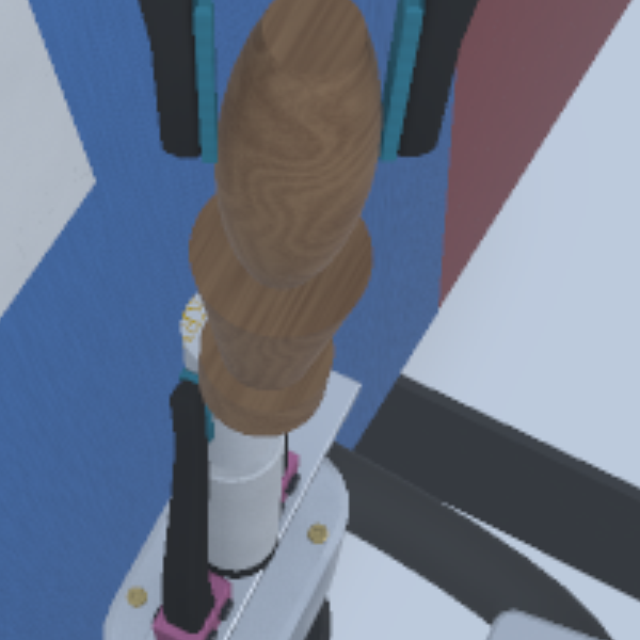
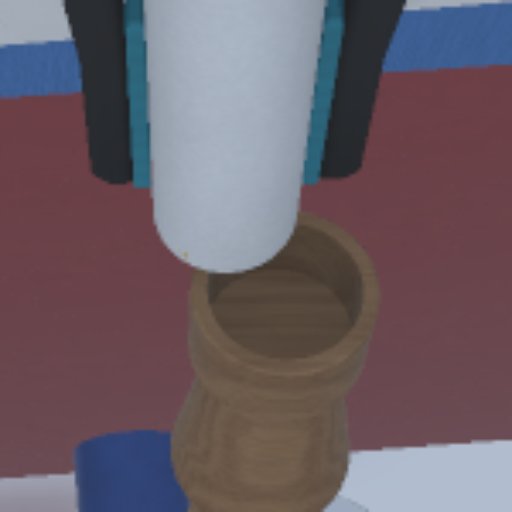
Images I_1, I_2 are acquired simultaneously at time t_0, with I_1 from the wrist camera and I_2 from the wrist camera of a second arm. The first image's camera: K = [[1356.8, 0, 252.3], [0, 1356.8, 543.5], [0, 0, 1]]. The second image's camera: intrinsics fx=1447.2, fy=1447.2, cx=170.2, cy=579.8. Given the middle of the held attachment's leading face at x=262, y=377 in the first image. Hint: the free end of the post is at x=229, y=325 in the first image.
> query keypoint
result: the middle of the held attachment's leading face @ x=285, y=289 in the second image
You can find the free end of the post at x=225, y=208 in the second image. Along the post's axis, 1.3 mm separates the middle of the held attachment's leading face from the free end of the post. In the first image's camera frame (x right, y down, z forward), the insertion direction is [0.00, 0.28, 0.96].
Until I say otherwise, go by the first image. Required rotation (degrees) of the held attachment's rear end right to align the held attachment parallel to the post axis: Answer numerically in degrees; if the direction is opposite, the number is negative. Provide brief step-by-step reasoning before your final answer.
Leading end at x=262, y=377
50 mm back along its center line: x=289, y=196
If it were straight, that would be at x=267, y=195
The difference has a component of 22.1 px right
At about 9.13 px/mm, that's 22.1 / 9.13 = 2.4 mm
Its rear end leans asin(2.4 / 50) = 3° that way, so its leading end points left
Final answer: -3

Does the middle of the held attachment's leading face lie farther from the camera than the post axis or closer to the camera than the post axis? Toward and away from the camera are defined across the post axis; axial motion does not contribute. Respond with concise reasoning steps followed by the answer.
The first image: leading end at x=262, y=377, post at x=229, y=325
The second image: leading end at x=285, y=289, post at x=225, y=208
Let g be the gap along the axis, d the offset away from the first image's camera, and s the offset to the right in the first image
s ≈ 4.9 mm
In the first image it looks -7.6 mm out along the axis: 0.43 g + 0.9 d - 0.03 s = -7.6
In the second image it looks 7.5 mm out along the axis: 0.52 g - 0.34 d + 0.78 s = 7.5
Solving: g = 1.3 mm, d = -8.9 mm
Final answer: closer

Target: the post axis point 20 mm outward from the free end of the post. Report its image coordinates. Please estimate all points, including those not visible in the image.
x=227, y=260

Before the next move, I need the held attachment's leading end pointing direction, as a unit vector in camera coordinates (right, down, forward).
[-0.05, 0.28, 0.96]

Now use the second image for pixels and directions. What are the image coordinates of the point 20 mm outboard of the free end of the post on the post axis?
x=221, y=304

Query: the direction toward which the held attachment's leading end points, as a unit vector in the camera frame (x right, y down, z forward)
[0.01, -0.33, -0.94]

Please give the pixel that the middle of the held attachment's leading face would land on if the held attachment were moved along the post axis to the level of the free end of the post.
x=286, y=283

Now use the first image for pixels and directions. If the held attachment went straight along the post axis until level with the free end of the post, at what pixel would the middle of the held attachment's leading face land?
x=262, y=381
